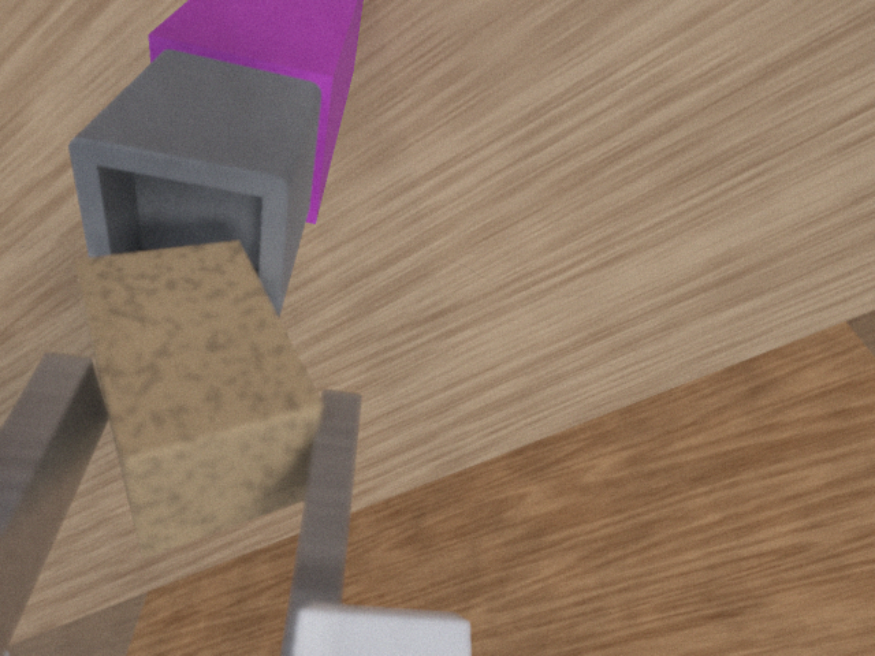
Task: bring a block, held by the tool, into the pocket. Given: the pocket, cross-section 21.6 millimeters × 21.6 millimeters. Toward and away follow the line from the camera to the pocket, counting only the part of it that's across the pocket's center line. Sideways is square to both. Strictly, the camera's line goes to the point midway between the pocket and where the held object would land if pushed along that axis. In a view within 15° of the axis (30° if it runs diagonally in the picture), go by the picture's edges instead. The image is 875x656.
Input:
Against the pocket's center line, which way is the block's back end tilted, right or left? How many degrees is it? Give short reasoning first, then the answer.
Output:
Tip at (166, 303)
30 mm back along its center line: (230, 481)
If it were straight, that would be at (69, 494)
The difference has a component of 138.7 px right
At about 10.04 px/mm, that's 138.7 / 10.04 = 13.8 mm
Its back end leans asin(13.8 / 30) = 27° that way, so its tip points left
Answer: Right, 27°
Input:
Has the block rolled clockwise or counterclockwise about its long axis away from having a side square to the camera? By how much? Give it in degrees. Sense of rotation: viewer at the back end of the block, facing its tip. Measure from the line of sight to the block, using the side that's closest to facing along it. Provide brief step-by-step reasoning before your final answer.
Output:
Across its tip, its midline runs from (89, 316) to (234, 293)
Square to the camera, that would run from (92, 324) to (233, 284)
So it's rolled about 10° clockwise
Answer: Clockwise, 10°
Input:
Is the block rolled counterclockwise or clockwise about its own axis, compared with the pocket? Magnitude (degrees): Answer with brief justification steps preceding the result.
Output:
Across its tip, its midline runs from (89, 316) to (234, 293)
Matched to the pocket, that would run from (89, 316) to (234, 293)
So it's rolled about 0°
Answer: 0°
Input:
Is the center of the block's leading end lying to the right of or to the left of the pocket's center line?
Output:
Right
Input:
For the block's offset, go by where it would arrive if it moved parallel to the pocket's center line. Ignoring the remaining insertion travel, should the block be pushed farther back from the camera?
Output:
No.
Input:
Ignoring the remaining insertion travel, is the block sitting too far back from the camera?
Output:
Yes.
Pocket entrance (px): (185, 246)
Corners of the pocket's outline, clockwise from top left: (96, 165), (262, 197), (257, 312), (116, 290)
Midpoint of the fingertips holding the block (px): (214, 399)
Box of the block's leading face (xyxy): [78, 241, 234, 363]
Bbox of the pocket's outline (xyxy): [96, 165, 262, 312]
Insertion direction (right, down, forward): [-0.02, -0.67, 0.75]
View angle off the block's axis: 43°
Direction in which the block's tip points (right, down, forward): [-0.49, -0.67, 0.55]
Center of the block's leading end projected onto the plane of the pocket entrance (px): (187, 261)
